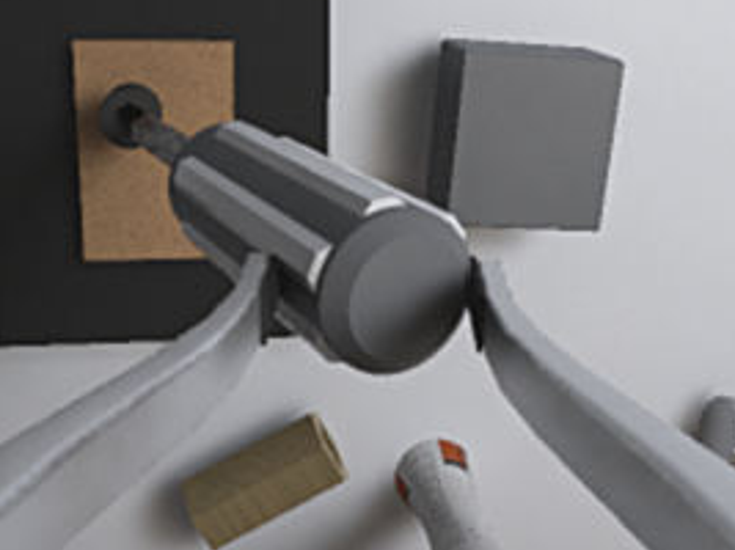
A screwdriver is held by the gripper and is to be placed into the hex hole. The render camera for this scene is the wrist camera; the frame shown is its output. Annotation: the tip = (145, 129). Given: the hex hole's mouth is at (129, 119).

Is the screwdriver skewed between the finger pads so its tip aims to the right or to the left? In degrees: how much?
29 degrees left
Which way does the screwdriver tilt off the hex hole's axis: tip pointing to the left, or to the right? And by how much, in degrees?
19 degrees left
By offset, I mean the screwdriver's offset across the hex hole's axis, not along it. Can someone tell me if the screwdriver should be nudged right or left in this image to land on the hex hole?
It should be nudged left.
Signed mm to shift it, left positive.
4.7 mm
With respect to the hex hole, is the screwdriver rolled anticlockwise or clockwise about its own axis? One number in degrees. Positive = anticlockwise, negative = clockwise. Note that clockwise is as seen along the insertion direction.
0
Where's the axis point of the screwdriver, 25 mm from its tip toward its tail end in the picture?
(175, 148)
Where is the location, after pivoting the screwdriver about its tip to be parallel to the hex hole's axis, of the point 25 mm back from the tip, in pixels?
(138, 150)
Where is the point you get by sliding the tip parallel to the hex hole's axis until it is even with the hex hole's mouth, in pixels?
(147, 122)
